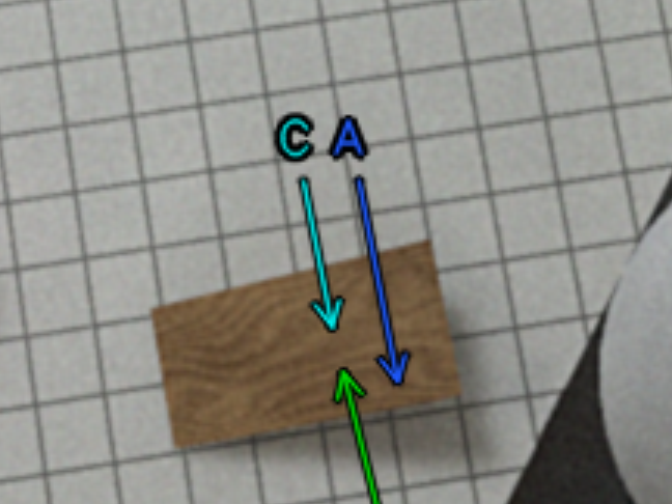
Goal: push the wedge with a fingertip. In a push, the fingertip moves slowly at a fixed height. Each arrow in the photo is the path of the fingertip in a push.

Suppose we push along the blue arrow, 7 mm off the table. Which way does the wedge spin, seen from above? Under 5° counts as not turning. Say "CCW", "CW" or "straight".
CW
